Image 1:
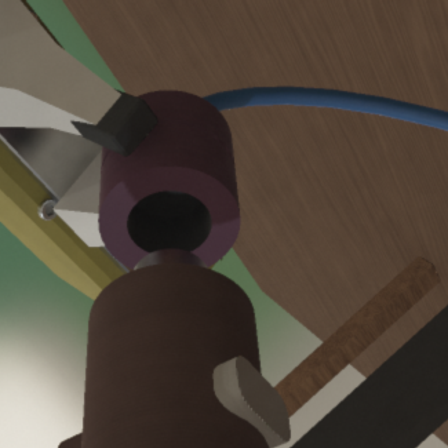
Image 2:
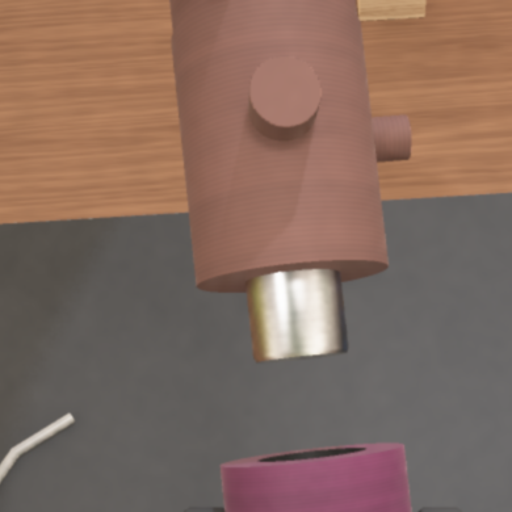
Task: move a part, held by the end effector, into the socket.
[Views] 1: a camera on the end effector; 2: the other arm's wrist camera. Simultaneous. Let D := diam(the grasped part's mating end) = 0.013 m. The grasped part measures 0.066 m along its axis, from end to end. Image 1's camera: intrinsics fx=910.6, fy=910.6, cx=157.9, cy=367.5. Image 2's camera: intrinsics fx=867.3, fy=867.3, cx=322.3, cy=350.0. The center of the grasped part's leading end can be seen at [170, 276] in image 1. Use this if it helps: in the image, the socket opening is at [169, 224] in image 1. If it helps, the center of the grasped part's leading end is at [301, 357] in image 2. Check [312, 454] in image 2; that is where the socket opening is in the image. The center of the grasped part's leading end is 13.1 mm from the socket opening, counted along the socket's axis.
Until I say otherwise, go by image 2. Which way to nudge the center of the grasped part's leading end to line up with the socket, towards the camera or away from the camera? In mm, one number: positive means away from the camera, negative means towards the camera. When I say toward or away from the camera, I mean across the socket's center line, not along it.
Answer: 0.0
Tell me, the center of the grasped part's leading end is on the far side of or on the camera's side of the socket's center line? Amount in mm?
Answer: 0.0 mm
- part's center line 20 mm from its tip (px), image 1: [173, 368]
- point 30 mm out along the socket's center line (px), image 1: [172, 352]
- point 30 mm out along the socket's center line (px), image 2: [288, 234]
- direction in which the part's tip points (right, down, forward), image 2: [0.11, 0.99, -0.05]
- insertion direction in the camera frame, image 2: [0.11, 0.99, -0.05]
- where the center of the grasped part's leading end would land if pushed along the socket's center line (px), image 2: [312, 454]
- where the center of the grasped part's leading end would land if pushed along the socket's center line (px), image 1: [169, 224]
